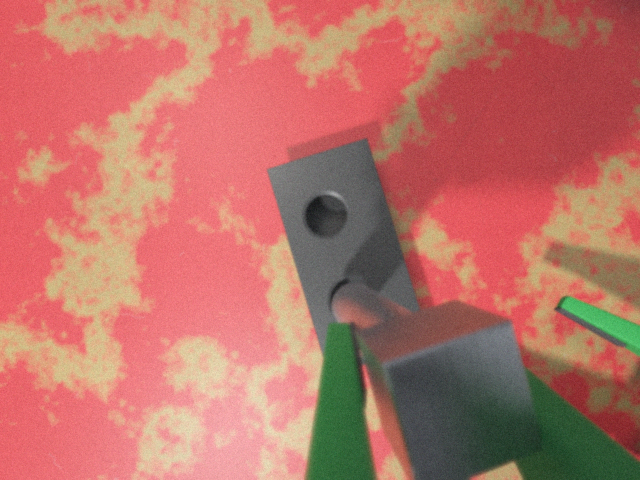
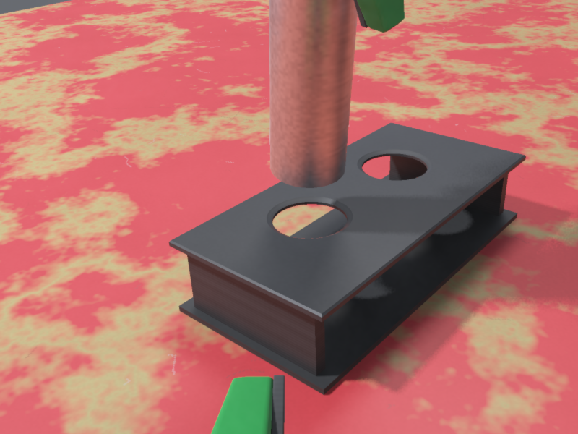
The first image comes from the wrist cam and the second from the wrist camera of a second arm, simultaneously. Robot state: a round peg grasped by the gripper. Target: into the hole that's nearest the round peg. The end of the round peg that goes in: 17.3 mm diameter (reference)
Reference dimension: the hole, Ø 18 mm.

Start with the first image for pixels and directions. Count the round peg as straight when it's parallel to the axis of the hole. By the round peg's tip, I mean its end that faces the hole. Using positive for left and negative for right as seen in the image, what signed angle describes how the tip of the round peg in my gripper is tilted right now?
9°
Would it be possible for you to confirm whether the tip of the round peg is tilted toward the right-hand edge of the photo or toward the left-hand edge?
It is tilted toward the left-hand edge.
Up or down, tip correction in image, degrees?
Down 2°
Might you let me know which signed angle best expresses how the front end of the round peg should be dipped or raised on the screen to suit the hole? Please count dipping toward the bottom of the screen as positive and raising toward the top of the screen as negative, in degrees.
+2°
